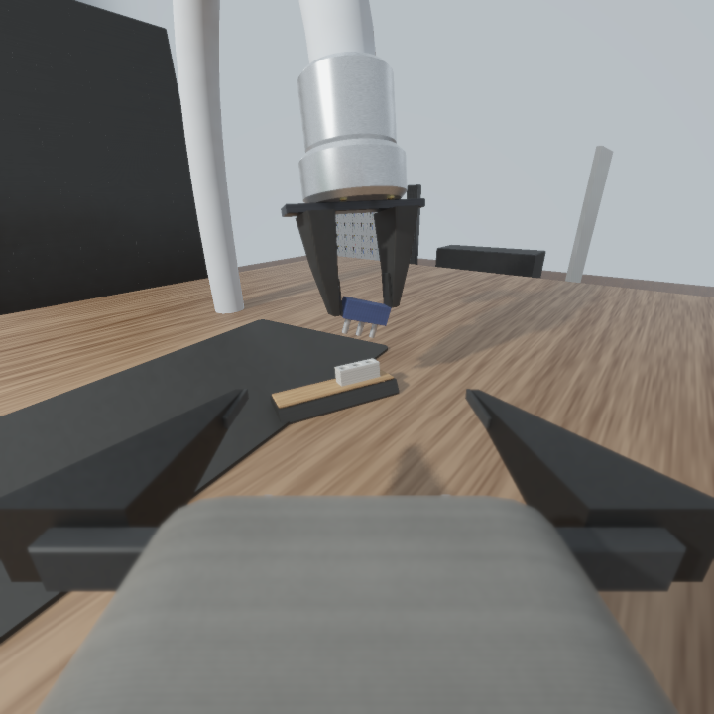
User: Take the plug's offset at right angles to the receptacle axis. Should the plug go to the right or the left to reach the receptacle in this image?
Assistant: The left
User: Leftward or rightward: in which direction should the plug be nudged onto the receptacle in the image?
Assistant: Leftward
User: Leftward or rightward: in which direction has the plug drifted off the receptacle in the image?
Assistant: Rightward
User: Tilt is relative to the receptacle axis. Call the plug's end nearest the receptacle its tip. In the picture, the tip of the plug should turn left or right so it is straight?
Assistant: right
